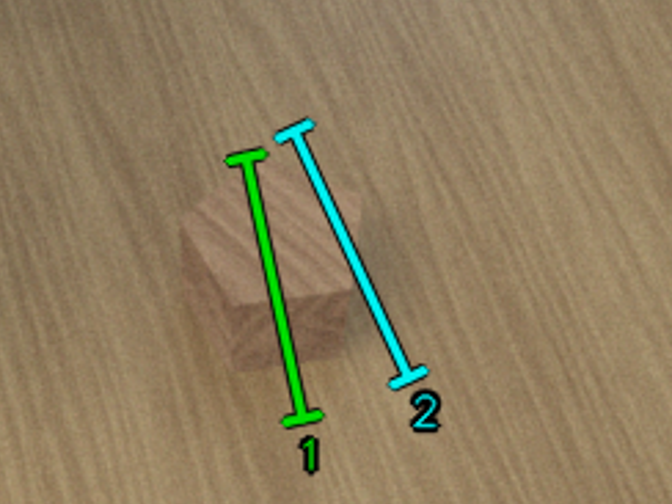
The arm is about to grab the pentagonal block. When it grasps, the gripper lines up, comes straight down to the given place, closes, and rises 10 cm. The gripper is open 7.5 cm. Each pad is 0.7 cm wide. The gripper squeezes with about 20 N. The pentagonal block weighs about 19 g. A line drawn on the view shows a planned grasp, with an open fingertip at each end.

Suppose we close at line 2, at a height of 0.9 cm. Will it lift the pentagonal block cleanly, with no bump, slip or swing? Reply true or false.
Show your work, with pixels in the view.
Open fingertips: (294, 131) and (408, 377)
Way in: clear.
The fingers overlap it by 1.9 cm from their tips.
They meet a corner or a slope.
That's too steep for friction to hold.
Answer: false
